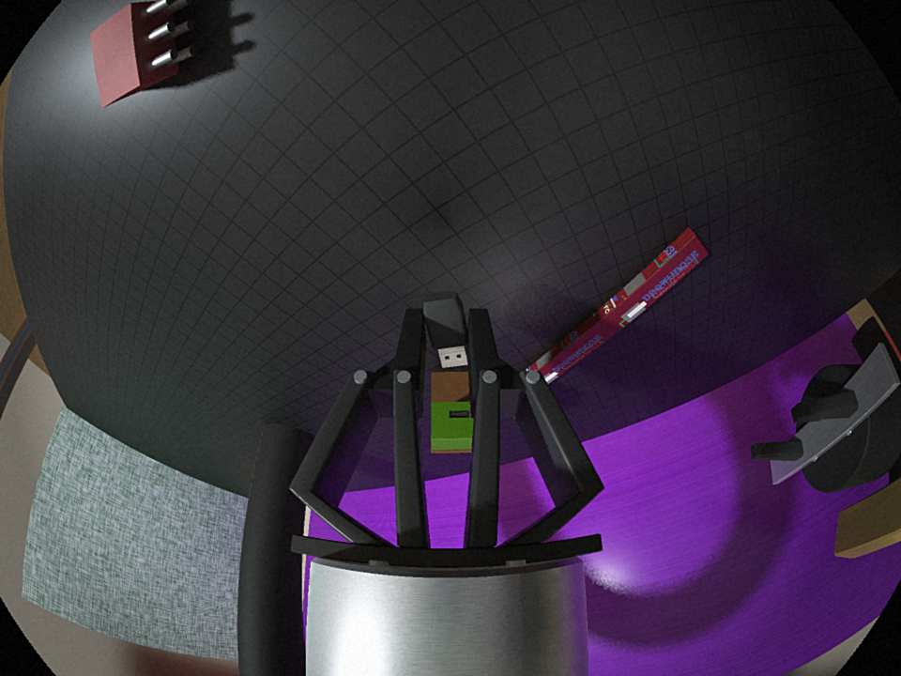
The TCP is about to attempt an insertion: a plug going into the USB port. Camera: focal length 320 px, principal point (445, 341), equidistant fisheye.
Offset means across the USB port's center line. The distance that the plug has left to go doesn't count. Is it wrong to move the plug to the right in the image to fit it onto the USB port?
No
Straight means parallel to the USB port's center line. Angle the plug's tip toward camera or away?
away
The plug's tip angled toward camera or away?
toward
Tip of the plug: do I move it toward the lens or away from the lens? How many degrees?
Away from the lens, 15°
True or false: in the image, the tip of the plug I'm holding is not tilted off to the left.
True
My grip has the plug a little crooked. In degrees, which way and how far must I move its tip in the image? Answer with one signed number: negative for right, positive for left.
12°
